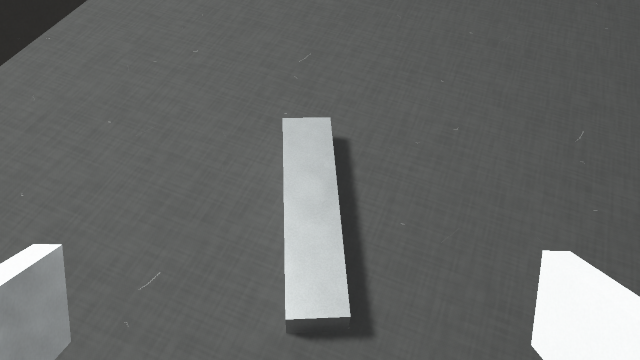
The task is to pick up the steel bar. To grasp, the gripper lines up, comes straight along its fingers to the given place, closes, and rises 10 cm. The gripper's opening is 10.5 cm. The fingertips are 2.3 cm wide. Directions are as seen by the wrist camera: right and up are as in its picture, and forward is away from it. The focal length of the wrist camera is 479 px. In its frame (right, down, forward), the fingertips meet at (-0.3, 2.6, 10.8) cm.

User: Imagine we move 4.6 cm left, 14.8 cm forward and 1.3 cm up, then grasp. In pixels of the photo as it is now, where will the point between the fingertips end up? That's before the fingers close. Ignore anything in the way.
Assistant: (227, 204)

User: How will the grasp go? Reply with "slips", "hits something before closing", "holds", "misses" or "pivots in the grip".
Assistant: hits something before closing

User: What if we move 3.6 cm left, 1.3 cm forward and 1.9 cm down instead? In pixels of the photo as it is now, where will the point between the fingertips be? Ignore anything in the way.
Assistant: (165, 357)

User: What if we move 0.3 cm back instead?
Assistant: (304, 297)

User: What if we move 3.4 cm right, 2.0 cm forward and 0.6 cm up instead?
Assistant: (432, 254)
